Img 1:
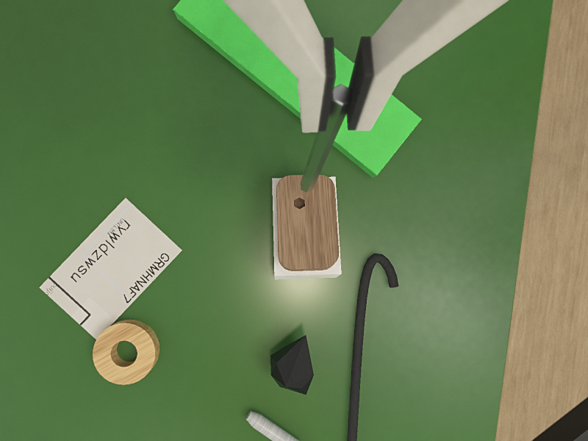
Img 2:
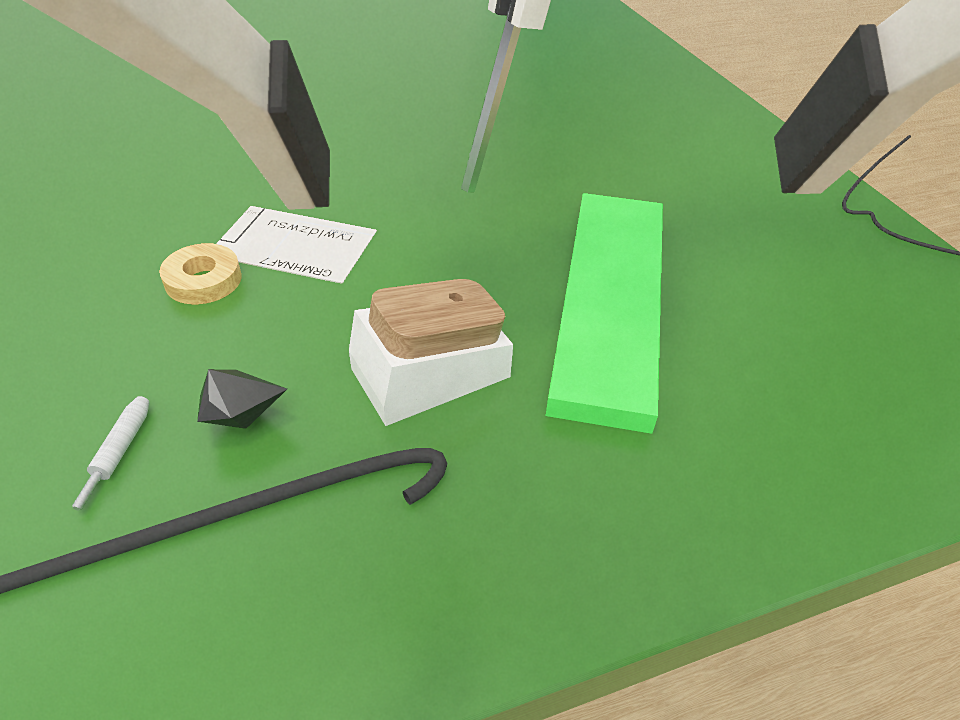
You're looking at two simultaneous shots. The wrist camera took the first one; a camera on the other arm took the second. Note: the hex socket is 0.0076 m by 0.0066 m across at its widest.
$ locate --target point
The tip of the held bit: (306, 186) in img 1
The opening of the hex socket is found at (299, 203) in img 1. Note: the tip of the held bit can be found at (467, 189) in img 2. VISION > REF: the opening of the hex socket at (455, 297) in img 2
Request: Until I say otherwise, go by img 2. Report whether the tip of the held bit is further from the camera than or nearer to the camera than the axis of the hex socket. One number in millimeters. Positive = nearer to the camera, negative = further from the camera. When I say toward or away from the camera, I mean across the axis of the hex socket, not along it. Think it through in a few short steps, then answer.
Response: Img 2: tip at (467, 189), hex socket at (455, 297)
Img 1: tip at (306, 186), hex socket at (299, 203)
Let g be the gap along the axis, d the offset away from img 2's camera, and s the offset to the right in img 2
s ≈ -6.2 mm
In img 2 it looks 45.1 mm out along the axis: 0.84 g + 0.55 d + 0.01 s = 45.1
In img 1 it looks 1.9 mm across the axis (right is positive): -0.91 d + 0.41 s = 1.9
Solving: g = 57.0 mm, d = -4.9 mm
=> 4.9

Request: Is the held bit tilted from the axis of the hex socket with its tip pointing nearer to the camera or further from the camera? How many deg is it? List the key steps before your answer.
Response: Tip at (467, 189)
50 mm back along its center line: (499, 72)
If it were straight, that would be at (495, 69)
The difference has a component of 1.8 px nearer to the camera
At about 0.79 px/mm, that's 1.8 / 0.79 = 2.3 mm
Its rear end leans asin(2.3 / 50) = 3° that way, so its tip points further from the camera
=> further, 3°

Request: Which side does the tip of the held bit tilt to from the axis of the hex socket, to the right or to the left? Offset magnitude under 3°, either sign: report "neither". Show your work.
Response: Tip at (467, 189)
50 mm back along its center line: (499, 72)
If it were straight, that would be at (495, 69)
The difference has a component of 4.6 px to the right
At about 2.66 px/mm, that's 4.6 / 2.66 = 1.7 mm
Its rear end leans asin(1.7 / 50) = 2° that way, so its tip points to the left
=> neither

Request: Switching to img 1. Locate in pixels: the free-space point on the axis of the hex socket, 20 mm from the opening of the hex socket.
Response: (301, 193)

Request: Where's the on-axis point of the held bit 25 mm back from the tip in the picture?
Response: (313, 167)

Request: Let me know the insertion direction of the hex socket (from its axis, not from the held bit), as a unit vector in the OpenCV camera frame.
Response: [-0.04, 0.23, 0.97]

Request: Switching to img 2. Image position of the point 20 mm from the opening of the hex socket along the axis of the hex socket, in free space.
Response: (464, 261)

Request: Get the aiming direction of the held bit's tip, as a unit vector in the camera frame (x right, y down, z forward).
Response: [-0.25, 0.72, 0.64]

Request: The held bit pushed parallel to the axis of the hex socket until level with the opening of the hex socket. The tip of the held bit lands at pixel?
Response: (441, 299)

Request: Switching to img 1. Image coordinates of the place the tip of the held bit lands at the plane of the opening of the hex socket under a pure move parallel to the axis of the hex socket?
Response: (300, 215)

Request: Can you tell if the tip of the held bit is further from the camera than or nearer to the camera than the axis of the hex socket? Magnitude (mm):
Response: nearer, 7.6 mm

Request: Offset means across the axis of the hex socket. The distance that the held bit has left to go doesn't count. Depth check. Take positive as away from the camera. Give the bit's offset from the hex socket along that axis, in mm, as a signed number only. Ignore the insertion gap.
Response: -7.6

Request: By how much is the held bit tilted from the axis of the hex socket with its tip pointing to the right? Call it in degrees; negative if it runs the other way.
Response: -3

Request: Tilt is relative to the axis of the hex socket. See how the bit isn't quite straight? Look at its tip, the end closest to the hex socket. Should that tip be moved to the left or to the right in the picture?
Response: Right

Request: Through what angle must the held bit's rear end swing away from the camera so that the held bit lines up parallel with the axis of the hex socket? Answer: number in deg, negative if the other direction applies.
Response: -1
